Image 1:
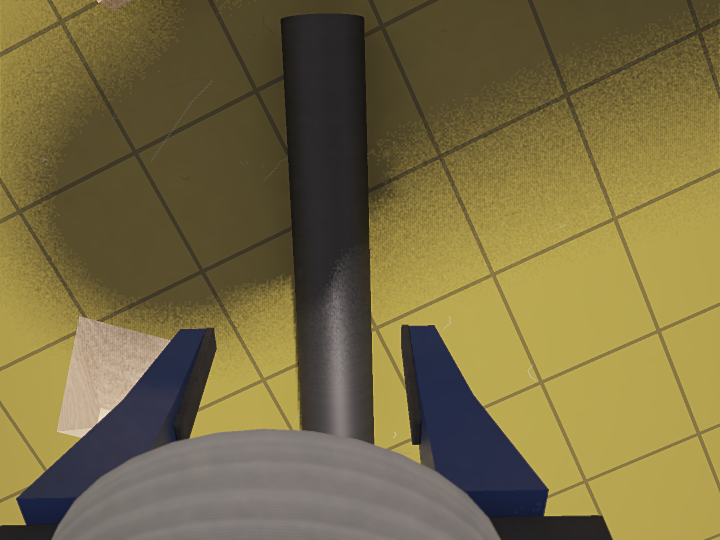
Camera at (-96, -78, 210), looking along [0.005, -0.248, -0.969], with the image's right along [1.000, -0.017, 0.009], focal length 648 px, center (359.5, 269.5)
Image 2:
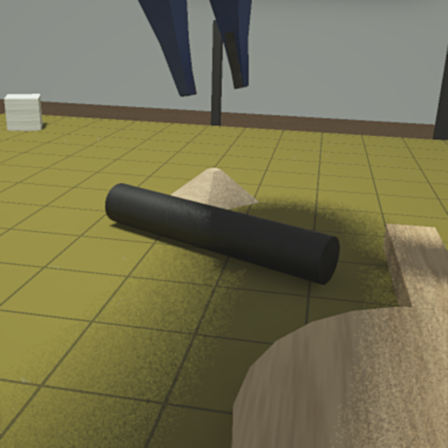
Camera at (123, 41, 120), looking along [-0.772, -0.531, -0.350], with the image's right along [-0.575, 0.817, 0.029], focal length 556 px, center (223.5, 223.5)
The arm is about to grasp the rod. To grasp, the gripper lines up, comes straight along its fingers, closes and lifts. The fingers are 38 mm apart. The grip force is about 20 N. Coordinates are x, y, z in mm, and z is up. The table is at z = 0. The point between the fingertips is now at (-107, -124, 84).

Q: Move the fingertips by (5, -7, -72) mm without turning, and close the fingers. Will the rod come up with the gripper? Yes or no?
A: Yes
